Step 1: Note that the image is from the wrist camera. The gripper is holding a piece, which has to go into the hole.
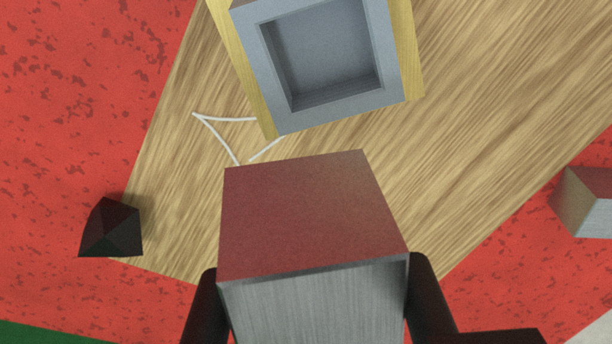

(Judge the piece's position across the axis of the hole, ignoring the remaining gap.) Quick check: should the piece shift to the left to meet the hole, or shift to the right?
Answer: It should shift to the right.
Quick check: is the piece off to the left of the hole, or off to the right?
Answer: It's off to the left.
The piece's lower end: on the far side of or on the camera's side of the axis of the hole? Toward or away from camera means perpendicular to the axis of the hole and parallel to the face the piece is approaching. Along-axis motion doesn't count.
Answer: far side
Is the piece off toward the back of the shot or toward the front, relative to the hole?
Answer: Toward the back
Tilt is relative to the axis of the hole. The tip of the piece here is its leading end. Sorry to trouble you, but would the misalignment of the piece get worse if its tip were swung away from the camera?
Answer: Yes
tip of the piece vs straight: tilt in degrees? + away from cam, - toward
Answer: +1.6°
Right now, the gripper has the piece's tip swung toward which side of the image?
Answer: Left
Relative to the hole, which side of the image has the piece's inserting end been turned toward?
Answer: Left
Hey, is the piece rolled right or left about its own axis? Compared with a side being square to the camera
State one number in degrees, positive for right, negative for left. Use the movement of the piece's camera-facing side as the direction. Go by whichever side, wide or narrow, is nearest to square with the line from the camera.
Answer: +2.0
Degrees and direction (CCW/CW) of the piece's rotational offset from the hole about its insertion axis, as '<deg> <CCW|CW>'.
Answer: 12.2 CW
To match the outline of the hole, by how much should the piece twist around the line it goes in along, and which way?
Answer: Anticlockwise, 12.2°.
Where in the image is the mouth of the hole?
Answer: x=323, y=58
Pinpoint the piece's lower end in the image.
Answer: x=300, y=209
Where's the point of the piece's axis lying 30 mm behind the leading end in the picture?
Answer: x=316, y=301
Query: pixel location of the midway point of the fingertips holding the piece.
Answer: x=314, y=276
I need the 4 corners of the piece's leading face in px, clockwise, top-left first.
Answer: x=228, y=168, x=358, y=149, x=360, y=243, x=250, y=261
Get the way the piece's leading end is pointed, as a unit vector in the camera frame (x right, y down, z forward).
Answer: [-0.13, -0.55, 0.83]
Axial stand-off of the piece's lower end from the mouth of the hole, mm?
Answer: 69.0 mm
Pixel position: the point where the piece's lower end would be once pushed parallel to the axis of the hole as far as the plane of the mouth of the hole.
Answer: x=298, y=95
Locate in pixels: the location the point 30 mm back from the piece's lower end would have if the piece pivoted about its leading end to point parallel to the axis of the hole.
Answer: x=302, y=305
